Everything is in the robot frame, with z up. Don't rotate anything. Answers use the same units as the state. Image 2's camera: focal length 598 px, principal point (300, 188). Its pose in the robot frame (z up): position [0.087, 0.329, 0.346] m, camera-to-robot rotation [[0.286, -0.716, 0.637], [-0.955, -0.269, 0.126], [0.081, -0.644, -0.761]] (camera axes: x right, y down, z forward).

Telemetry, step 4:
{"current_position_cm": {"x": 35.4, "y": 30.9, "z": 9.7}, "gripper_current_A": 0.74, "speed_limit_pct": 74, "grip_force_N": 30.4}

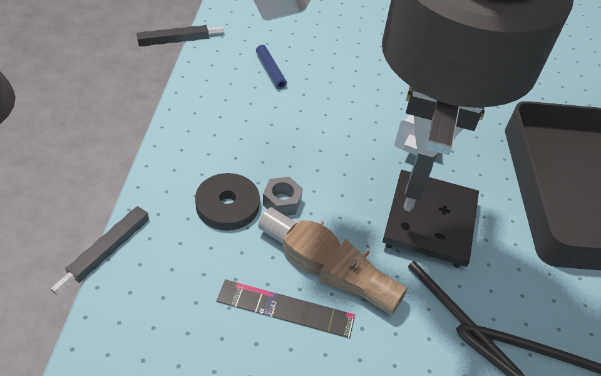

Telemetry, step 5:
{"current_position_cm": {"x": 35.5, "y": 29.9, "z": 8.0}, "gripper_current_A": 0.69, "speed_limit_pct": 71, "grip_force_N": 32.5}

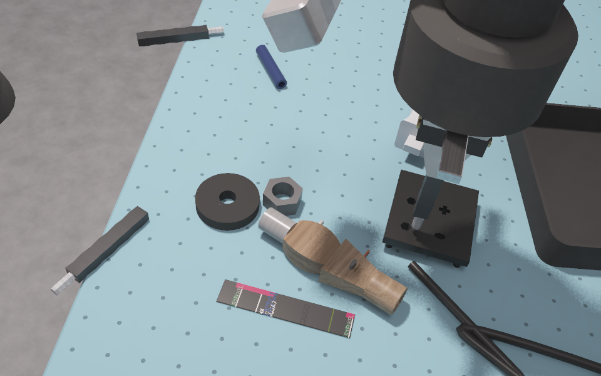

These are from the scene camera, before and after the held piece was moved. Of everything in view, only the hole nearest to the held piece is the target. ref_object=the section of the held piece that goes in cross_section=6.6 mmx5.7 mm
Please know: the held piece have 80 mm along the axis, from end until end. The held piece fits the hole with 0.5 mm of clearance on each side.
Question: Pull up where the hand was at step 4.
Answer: {"x": 35.4, "y": 30.9, "z": 9.7}
